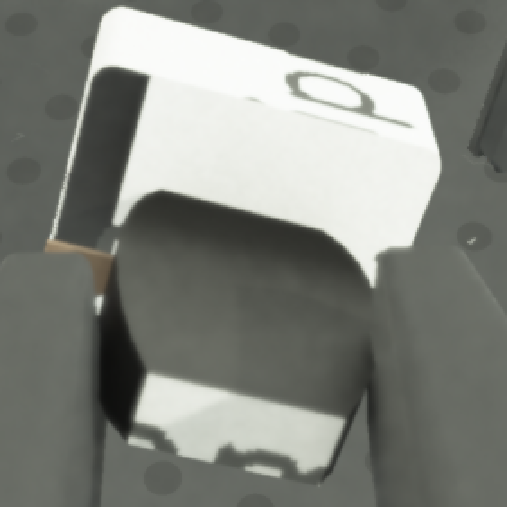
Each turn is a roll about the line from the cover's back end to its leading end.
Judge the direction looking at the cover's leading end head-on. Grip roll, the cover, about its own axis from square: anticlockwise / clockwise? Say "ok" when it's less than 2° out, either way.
anticlockwise

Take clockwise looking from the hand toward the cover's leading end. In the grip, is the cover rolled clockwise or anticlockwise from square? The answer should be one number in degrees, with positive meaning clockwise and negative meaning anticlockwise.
17

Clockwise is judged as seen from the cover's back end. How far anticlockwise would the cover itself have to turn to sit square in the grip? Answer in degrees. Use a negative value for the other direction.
17
